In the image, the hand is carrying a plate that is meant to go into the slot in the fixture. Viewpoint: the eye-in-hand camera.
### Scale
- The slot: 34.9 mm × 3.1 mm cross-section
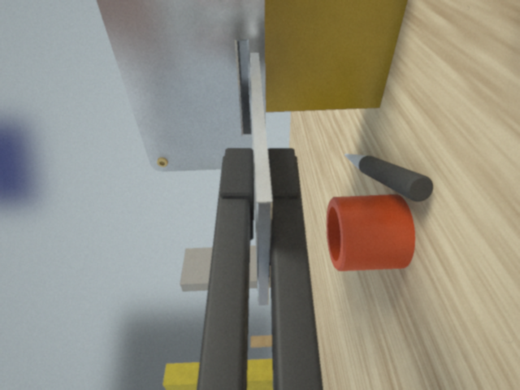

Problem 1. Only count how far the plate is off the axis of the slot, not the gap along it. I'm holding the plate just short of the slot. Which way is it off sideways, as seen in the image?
Right.

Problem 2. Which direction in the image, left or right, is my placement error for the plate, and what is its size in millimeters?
Right, 3.4 mm

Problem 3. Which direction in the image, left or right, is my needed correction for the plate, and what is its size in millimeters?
Left, 3.4 mm
